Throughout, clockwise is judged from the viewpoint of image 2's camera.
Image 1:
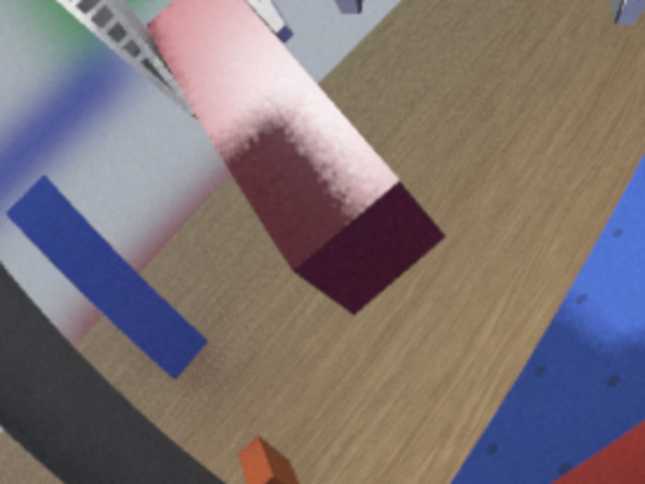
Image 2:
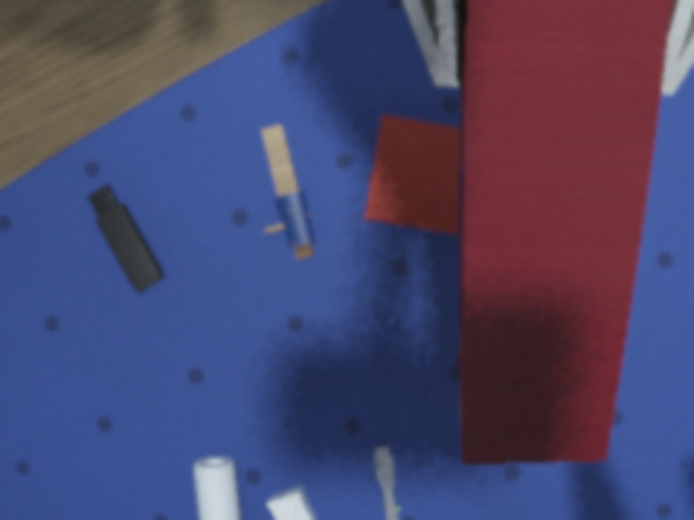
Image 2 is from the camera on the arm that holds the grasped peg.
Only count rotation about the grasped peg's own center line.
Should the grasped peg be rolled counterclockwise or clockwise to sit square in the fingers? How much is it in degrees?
clockwise, 4°
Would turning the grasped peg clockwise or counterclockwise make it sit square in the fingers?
clockwise
